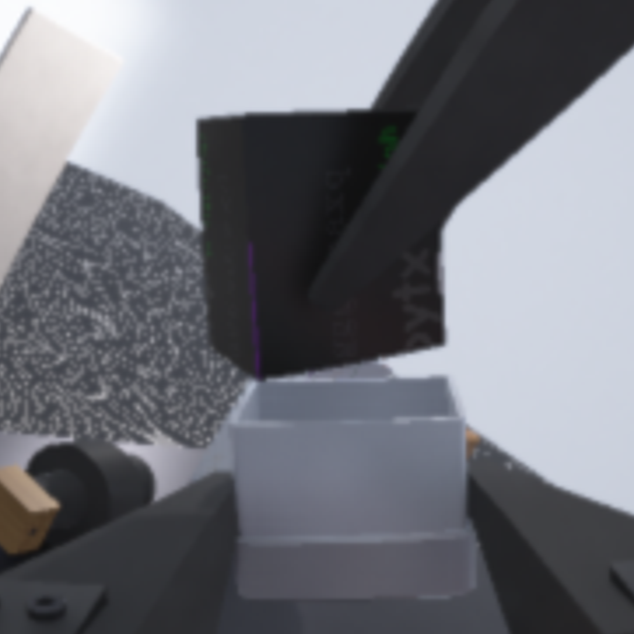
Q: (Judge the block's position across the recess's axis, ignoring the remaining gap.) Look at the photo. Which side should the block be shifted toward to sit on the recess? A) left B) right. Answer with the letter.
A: B
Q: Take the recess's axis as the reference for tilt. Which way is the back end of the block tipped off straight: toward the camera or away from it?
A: The back end is tipped toward the camera.
